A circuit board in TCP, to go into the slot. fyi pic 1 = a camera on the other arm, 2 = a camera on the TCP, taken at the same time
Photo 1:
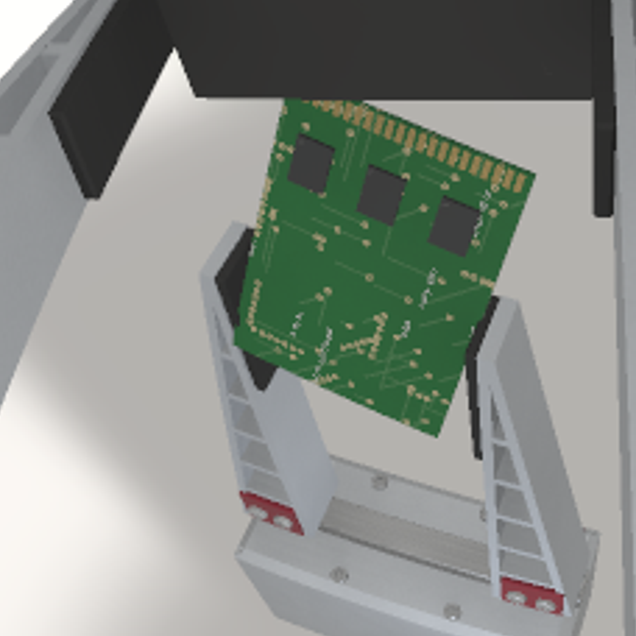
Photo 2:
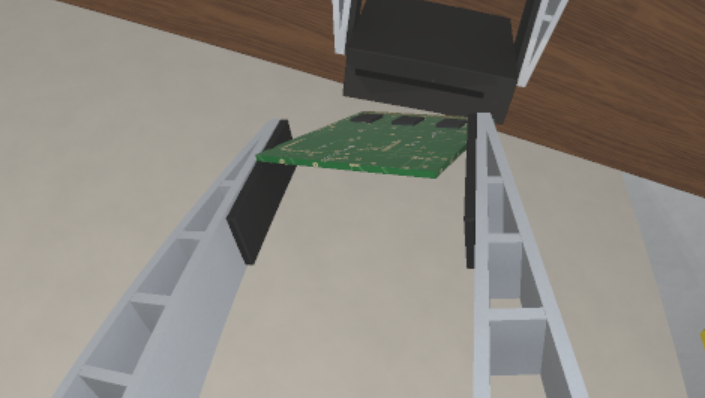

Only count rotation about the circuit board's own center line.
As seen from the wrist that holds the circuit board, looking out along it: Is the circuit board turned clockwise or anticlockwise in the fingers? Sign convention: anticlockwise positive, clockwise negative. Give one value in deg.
-3
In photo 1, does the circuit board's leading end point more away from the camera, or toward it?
Toward
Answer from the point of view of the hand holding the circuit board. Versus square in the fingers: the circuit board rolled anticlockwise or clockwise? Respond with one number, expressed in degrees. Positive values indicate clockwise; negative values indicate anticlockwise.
3
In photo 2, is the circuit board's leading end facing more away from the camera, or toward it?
Away
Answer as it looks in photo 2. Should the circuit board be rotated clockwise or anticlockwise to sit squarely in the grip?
Anticlockwise
